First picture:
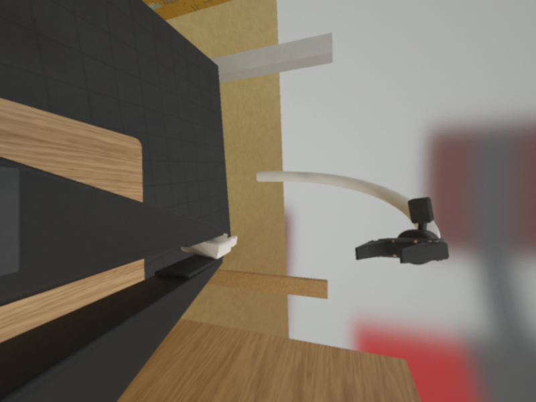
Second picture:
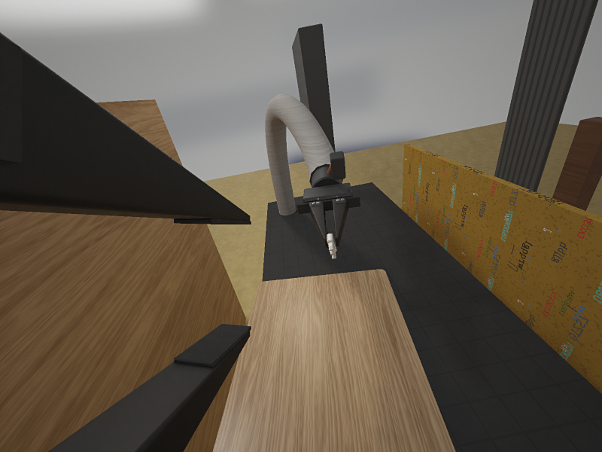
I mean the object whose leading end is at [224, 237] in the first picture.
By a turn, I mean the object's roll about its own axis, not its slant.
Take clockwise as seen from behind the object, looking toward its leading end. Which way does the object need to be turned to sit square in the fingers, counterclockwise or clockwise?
Counterclockwise
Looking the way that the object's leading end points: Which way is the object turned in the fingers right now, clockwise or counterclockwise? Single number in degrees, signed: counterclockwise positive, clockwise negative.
-10
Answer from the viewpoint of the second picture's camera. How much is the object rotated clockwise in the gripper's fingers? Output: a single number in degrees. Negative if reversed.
-10
